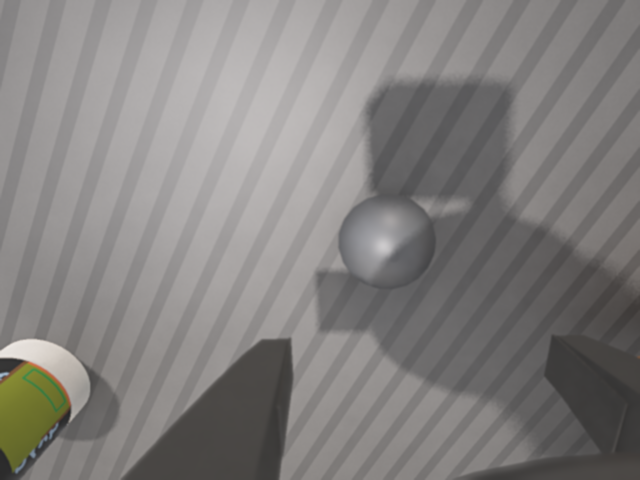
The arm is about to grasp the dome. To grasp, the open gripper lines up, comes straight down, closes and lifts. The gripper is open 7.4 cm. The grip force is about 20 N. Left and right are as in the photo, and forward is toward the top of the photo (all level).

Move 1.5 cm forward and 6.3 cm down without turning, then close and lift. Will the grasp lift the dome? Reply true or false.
true

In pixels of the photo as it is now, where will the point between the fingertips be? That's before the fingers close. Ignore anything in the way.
(386, 241)
